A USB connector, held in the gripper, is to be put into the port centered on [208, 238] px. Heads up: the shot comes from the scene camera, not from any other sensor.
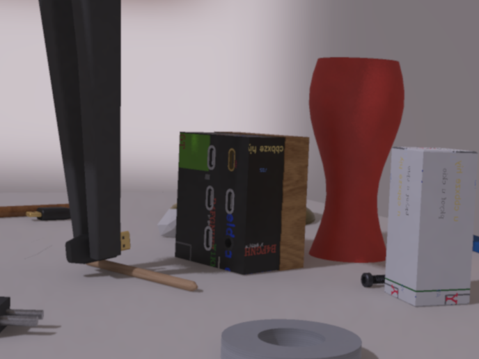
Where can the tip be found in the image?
[129, 239]
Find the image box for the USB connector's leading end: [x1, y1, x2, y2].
[127, 230, 130, 249]
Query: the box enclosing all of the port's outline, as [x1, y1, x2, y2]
[205, 228, 210, 248]
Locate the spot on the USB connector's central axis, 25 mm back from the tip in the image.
[75, 250]
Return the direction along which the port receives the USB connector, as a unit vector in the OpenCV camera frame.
[0.72, 0.00, 0.69]
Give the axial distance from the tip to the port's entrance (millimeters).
38.1 mm
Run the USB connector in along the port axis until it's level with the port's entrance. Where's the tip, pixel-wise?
[197, 233]
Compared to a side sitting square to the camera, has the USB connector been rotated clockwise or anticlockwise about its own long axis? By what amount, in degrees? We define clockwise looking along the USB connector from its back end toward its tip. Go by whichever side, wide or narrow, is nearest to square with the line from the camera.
clockwise, 14 degrees
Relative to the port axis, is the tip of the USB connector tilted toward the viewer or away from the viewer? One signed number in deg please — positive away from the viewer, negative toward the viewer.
-7
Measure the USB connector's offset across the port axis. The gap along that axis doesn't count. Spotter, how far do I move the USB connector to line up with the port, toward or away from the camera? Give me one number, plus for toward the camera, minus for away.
+7.6 mm
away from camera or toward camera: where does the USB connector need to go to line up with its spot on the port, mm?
toward camera, 7.6 mm
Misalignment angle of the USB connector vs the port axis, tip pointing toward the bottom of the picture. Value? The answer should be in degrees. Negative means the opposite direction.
-6
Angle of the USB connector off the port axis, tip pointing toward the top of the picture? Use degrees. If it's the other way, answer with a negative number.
6
